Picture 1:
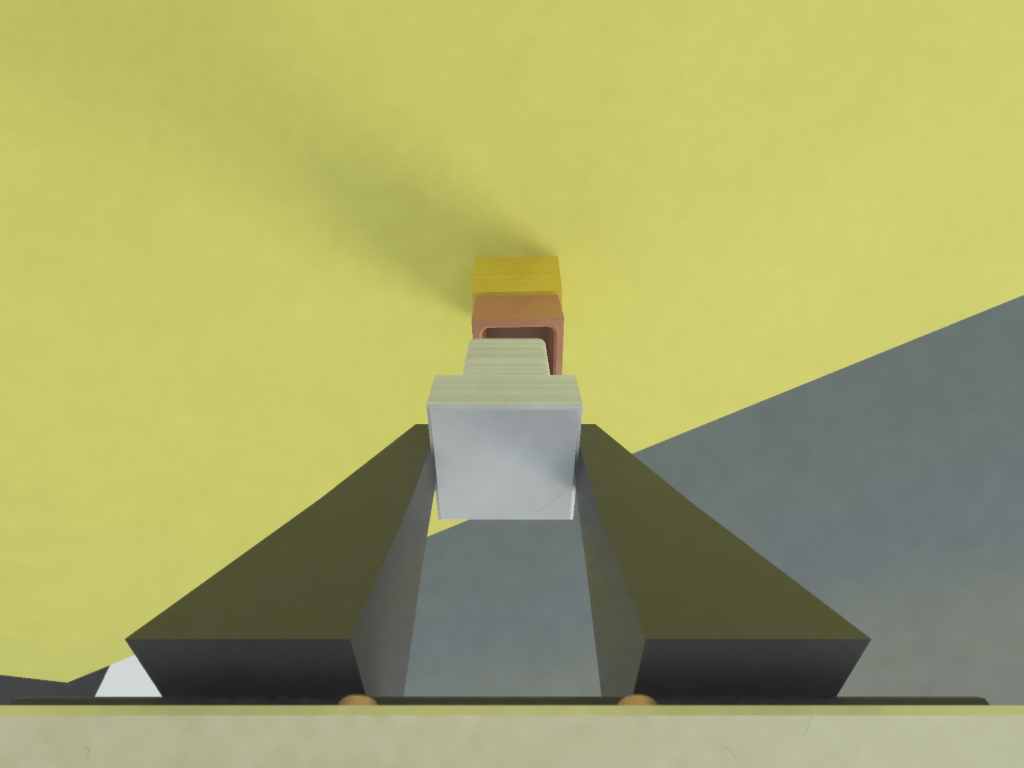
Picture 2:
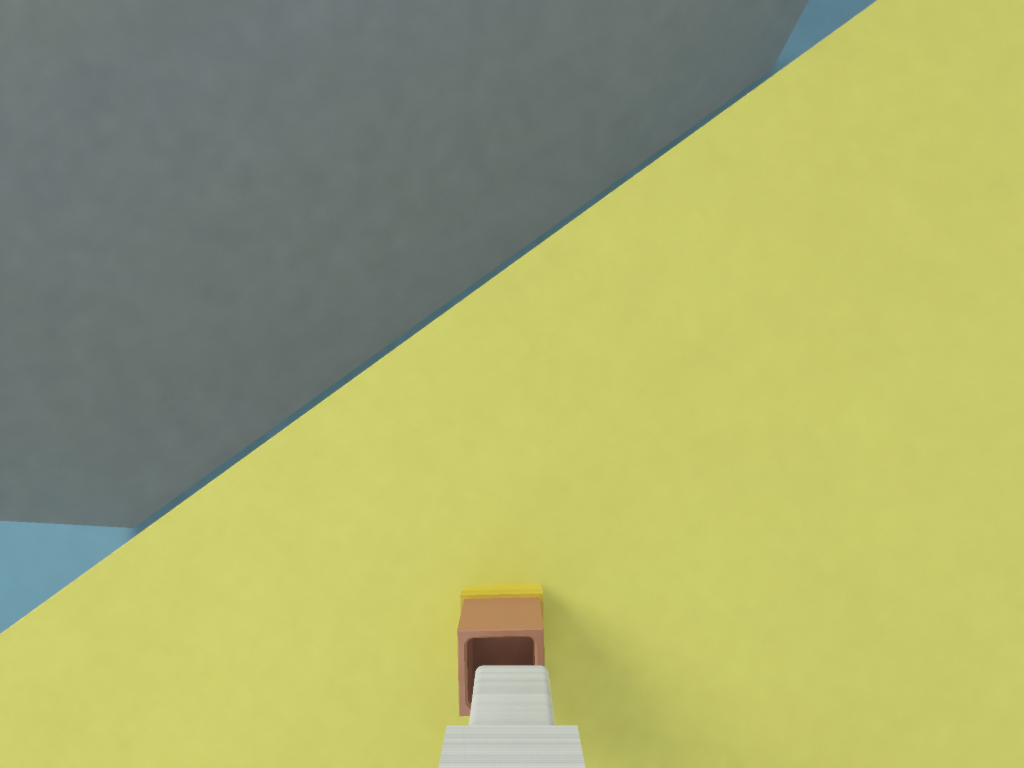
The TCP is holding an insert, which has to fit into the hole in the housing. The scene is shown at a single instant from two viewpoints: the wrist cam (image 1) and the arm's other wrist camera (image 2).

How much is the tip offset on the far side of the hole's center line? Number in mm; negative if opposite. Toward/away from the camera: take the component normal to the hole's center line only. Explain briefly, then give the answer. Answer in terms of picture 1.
Picture 1: tip at [507, 371], hole at [518, 361]
Picture 2: tip at [512, 700], hole at [501, 672]
Let g be the gap along the axis, d the offset away from picture 1's camera, and s the offset to the right in picture 1
s ≈ -4.2 mm
In picture 1 it looks 3.7 mm out along the axis: 0.44 g + 0.9 d + 0.02 s = 3.7
In picture 2 it looks 8.3 mm out along the axis: 0.53 g - 0.85 d + 0.04 s = 8.3
Solving: g = 12.7 mm, d = -2.0 mm
So: -2.0
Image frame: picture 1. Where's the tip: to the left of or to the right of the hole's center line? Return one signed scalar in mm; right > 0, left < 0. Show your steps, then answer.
Tip at [507, 371], hole at [518, 361]
Gap along the axis ≈ 12.8 mm
Pushed straight in, it lands at [507, 356]
Its miss has a component of 11.2 px left
Scale that way ≈ 2.64 px/mm
Offset = 11.2 / 2.64 = 4.2 mm
So: -4.2
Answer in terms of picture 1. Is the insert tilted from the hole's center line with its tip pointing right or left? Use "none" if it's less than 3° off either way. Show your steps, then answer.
Tip at [507, 371]
50 mm back along its center line: [505, 460]
If it were straight, that would be at [505, 460]
The difference has a component of 0.0 px left
At about 3.85 px/mm, that's 0.0 / 3.85 = 0.0 mm
Its rear end leans asin(0.0 / 50) = 0° that way
So: none
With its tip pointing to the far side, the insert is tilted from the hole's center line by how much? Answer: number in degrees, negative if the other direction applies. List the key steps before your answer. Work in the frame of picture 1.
If it were straight, the insert would be seen about 27° from end-on
It's seen about 27° from end-on
Its rear end leans 27 - 27 = 0°
So: 0
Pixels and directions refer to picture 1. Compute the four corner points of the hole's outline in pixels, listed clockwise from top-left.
[481, 329], [554, 327], [552, 390], [485, 392]
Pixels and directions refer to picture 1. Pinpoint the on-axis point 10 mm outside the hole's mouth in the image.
[518, 373]
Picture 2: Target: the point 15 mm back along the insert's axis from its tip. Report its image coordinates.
[512, 731]
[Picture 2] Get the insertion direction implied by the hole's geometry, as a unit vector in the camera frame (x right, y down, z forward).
[0.00, 0.00, 1.00]
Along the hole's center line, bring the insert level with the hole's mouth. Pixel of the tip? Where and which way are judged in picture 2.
[512, 678]
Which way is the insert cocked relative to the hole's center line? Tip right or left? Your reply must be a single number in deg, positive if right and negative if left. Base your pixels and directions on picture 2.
0
